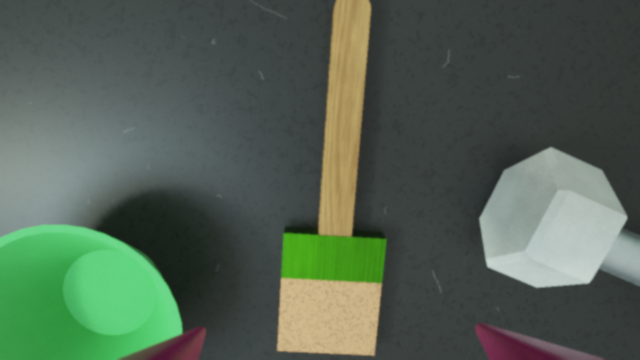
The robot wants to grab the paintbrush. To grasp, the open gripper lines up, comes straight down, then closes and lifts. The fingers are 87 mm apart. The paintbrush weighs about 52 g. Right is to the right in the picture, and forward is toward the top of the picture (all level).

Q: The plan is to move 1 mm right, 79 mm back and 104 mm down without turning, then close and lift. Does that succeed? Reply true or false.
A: false
